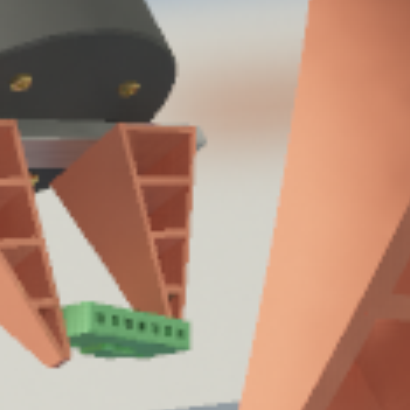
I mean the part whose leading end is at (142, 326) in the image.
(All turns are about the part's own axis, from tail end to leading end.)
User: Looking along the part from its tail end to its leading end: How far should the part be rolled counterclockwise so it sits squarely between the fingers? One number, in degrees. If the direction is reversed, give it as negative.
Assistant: -13
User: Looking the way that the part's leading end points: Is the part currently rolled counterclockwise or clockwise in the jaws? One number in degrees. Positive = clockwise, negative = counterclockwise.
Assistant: -13
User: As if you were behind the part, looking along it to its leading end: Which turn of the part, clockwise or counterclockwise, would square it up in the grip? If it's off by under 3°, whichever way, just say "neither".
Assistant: Clockwise
